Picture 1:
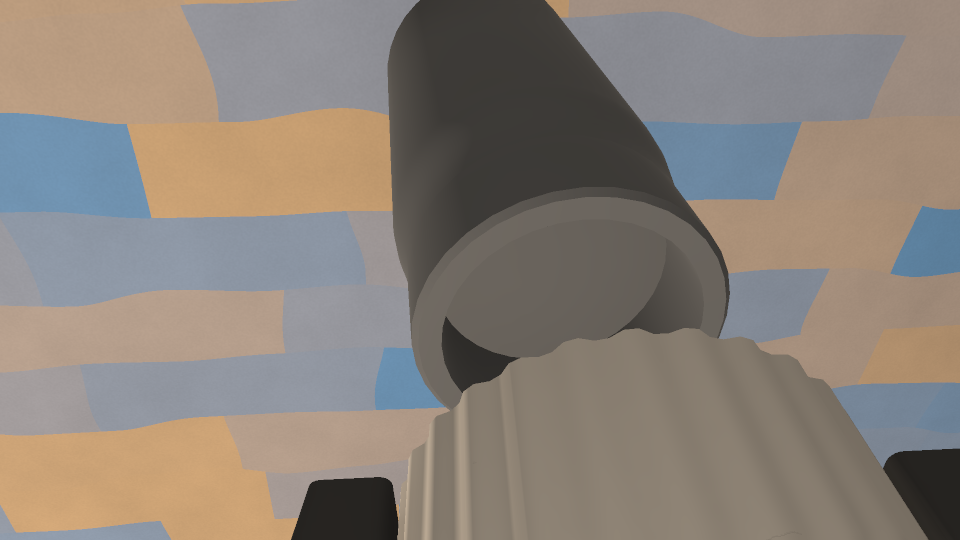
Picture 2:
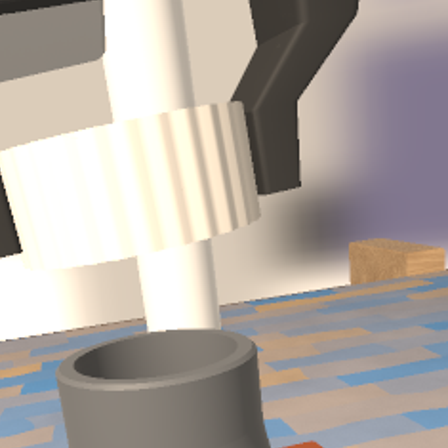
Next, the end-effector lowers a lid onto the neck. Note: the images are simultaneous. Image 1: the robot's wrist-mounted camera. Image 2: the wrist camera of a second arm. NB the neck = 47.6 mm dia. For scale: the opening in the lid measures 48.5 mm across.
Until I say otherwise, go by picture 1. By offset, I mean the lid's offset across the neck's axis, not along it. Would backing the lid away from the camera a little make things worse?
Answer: Yes
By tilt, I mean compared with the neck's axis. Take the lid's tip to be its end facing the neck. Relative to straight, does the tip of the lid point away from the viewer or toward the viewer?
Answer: away
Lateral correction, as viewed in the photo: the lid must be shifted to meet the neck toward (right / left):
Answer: Right
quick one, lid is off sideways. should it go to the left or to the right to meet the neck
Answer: to the right
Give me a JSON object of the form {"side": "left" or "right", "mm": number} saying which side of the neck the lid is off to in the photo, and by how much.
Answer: {"side": "left", "mm": 1.0}
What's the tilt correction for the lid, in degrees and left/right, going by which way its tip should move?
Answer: 4° left
